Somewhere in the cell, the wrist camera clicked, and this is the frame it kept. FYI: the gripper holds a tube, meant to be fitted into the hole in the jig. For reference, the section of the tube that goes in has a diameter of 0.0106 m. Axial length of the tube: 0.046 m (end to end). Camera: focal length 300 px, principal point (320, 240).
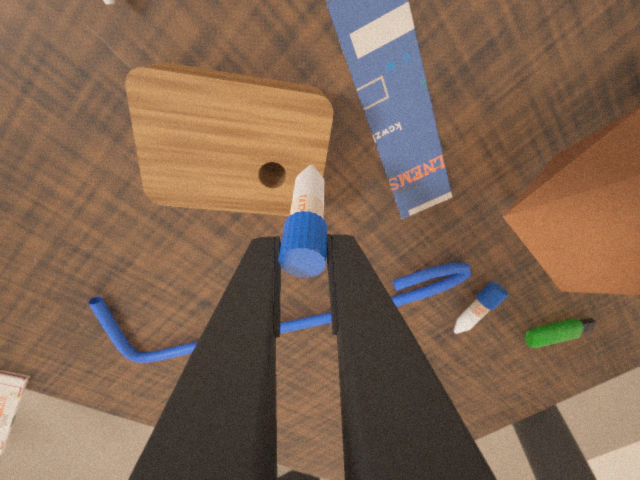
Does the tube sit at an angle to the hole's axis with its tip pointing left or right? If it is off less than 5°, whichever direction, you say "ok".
Right

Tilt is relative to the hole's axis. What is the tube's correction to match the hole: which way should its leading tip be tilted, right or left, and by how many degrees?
Left, 8 degrees

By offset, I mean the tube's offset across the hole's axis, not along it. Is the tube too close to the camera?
Yes.

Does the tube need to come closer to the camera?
No.

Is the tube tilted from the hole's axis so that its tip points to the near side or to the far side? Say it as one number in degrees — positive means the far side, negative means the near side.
-14

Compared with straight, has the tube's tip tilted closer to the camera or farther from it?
Closer to the camera.

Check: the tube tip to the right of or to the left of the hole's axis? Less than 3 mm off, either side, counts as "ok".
Right

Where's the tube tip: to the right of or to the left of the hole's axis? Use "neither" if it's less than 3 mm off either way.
Right

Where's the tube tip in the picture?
(311, 168)

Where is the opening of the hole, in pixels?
(272, 175)

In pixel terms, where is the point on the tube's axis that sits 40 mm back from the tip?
(303, 247)

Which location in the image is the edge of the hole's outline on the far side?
(274, 188)

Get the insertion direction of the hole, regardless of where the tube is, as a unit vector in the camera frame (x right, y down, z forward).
[-0.11, -0.55, 0.83]

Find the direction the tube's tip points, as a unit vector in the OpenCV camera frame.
[0.04, -0.73, 0.68]

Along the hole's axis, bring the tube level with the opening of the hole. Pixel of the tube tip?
(310, 162)

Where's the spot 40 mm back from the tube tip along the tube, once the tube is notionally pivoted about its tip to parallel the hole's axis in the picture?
(323, 220)

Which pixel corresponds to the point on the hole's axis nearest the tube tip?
(272, 182)
